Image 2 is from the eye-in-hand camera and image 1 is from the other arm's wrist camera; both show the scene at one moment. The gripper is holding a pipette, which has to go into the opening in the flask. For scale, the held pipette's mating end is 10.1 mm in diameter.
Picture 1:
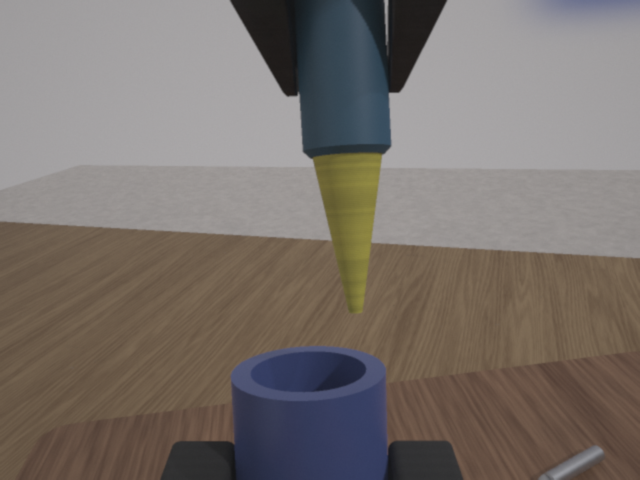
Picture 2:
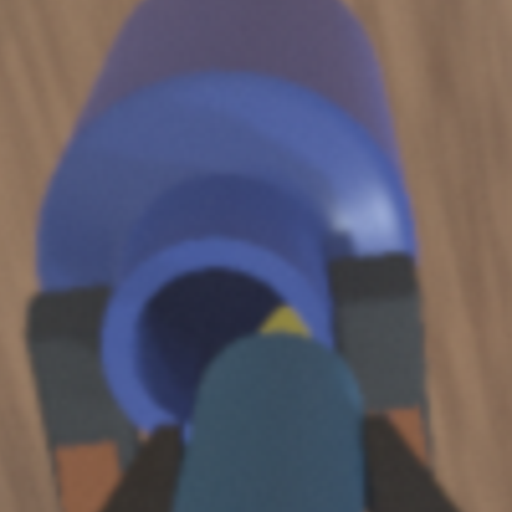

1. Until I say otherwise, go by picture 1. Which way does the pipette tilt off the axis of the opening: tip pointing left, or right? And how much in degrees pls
right, 1 deg
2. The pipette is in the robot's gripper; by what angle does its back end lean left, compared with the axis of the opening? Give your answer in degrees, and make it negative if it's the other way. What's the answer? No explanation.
+1
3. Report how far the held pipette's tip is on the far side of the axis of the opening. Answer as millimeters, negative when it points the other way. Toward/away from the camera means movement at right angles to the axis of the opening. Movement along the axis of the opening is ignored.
+4.7
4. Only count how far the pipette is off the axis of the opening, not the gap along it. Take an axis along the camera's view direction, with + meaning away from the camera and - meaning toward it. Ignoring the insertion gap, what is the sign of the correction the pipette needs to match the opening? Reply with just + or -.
-
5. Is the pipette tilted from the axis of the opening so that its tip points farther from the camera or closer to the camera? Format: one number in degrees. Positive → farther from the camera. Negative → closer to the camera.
-2
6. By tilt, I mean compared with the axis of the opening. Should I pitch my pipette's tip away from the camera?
Yes.
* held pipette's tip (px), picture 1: [355, 312]
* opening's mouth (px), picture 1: [308, 369]
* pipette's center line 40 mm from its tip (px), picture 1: [340, 32]
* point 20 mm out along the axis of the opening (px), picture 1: [303, 226]
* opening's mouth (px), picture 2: [217, 349]
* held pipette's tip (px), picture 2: [287, 318]
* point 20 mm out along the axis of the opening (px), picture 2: [208, 430]
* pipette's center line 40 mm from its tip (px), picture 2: [271, 490]
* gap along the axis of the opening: 6.8 mm
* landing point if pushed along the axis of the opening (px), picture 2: [287, 294]
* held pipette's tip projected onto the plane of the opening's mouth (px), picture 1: [356, 357]
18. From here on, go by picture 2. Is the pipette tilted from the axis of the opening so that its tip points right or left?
right
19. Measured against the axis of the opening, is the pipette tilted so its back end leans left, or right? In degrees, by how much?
left, 2 deg
